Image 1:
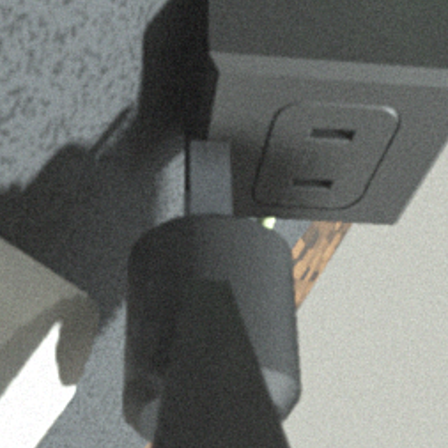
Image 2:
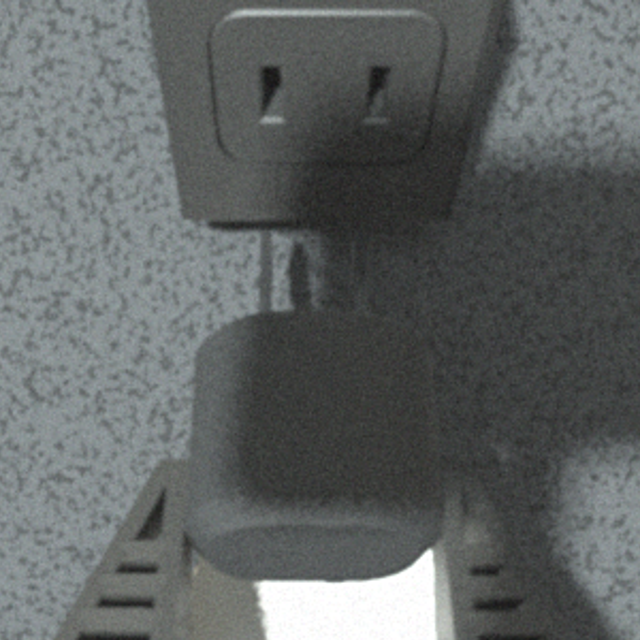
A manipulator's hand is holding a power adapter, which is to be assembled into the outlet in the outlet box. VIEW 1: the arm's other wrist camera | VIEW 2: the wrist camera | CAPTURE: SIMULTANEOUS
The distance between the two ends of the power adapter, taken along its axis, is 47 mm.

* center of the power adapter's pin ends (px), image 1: x=205, y=169
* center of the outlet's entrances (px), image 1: x=320, y=161
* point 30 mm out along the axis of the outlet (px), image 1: x=333, y=308
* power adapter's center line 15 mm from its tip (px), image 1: x=206, y=242
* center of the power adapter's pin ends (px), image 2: x=312, y=244
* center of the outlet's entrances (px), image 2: x=324, y=95
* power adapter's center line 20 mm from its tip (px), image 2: x=312, y=365
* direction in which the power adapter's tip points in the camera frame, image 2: [0.01, -0.93, 0.38]
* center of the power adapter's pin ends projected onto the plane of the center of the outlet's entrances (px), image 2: x=312, y=221
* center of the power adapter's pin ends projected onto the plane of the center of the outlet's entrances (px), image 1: x=205, y=150
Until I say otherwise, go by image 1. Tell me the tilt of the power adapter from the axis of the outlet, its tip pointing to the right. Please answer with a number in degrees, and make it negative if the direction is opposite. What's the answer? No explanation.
0
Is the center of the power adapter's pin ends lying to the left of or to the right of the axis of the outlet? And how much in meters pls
0.0200 m left
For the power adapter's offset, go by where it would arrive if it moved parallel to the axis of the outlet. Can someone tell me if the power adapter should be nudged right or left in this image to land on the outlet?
It should be nudged right.
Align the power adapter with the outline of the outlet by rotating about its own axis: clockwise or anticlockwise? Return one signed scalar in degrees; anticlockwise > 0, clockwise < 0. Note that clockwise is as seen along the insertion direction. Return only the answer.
0
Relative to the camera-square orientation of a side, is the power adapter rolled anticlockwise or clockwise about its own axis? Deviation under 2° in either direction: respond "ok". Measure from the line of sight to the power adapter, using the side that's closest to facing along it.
clockwise
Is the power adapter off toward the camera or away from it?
toward
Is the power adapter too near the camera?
Yes
